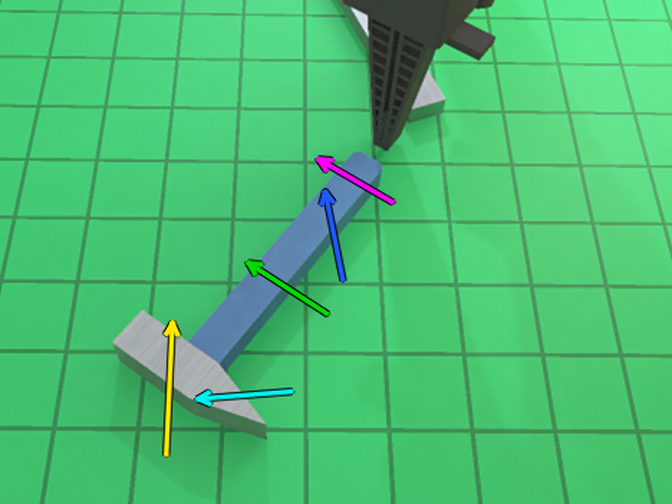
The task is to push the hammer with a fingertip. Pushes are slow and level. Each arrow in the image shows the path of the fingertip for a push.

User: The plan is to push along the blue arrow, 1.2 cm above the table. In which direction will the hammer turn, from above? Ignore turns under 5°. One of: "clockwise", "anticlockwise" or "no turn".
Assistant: anticlockwise
